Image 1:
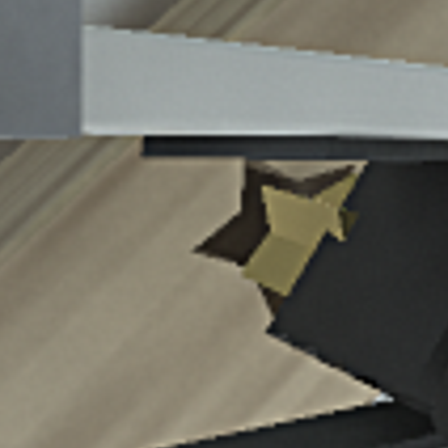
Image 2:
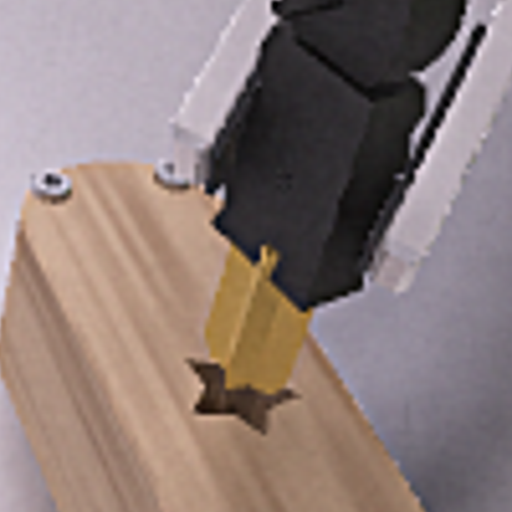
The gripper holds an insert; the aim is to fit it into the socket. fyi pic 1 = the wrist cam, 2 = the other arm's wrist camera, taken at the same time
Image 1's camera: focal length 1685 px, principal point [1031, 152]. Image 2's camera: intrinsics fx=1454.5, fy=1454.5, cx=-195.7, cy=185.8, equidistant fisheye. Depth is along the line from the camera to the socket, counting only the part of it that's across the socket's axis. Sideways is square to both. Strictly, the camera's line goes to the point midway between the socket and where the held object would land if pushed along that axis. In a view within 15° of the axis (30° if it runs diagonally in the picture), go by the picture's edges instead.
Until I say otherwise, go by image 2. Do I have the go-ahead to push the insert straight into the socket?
No. Roll the insert 13.9° clockwise, as seen from its tail end. Then push it straight in.
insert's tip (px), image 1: [301, 235]
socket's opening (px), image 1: [289, 231]
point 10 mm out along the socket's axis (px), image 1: [336, 247]
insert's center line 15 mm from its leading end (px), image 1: [375, 261]
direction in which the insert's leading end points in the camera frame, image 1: [-0.65, -0.08, 0.75]
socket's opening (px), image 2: [239, 390]
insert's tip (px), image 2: [246, 370]
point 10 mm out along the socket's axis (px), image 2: [264, 320]
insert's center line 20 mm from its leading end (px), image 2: [298, 219]
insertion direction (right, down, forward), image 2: [-0.06, 0.79, 0.61]
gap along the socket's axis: 2.9 mm
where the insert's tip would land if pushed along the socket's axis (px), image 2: [239, 390]
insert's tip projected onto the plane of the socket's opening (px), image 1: [288, 231]
